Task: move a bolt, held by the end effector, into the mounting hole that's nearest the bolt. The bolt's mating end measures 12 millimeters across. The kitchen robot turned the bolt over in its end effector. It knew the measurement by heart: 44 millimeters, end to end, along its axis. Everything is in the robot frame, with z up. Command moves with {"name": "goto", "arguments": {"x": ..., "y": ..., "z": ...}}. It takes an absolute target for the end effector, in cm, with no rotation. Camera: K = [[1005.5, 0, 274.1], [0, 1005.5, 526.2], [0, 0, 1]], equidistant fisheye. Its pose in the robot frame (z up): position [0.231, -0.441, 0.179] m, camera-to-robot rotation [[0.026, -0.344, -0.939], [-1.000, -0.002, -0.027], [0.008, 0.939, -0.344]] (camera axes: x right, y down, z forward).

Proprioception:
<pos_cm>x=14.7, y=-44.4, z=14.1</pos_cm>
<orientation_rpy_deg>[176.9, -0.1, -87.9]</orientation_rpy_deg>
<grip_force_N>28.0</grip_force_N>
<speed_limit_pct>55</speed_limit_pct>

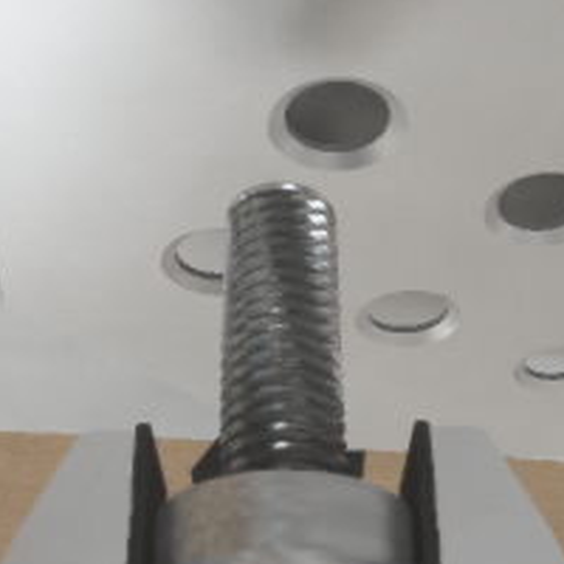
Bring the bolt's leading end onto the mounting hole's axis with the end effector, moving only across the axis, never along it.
{"name": "goto", "arguments": {"x": 14.4, "y": -45.1, "z": 14.1}}
